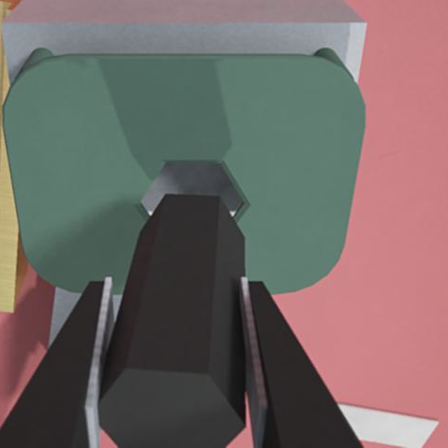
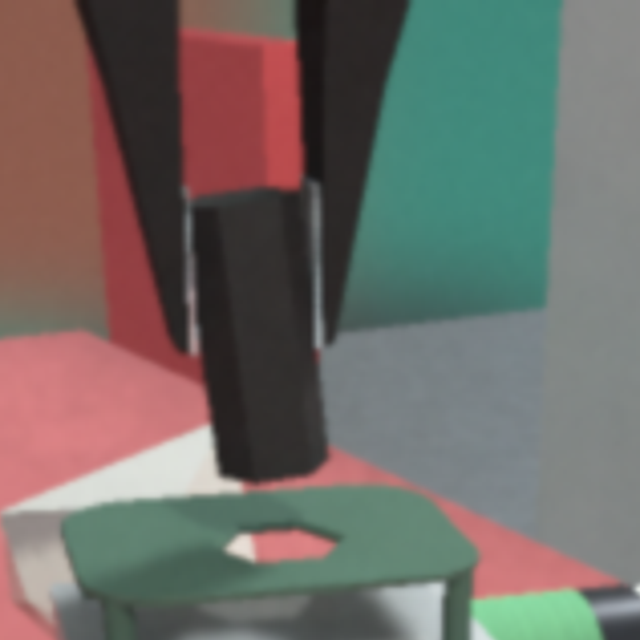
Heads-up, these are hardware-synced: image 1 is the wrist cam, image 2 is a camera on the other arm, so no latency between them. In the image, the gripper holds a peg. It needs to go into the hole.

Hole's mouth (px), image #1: (192, 205)
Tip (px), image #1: (192, 234)
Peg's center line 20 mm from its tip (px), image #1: (182, 306)
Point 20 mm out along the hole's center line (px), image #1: (194, 267)
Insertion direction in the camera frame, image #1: [0.00, -0.51, 0.86]
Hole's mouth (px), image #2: (279, 540)
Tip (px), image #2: (274, 468)
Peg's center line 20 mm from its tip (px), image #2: (257, 341)
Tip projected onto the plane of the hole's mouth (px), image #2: (276, 538)
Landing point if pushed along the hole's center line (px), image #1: (190, 200)
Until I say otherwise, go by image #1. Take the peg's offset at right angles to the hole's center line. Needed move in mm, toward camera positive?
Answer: -1 mm
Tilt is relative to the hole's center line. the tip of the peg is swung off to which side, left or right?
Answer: right
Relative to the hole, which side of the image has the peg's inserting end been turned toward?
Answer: Right
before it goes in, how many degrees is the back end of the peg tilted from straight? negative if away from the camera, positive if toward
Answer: +2°
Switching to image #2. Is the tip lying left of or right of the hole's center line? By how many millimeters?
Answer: 1 mm left
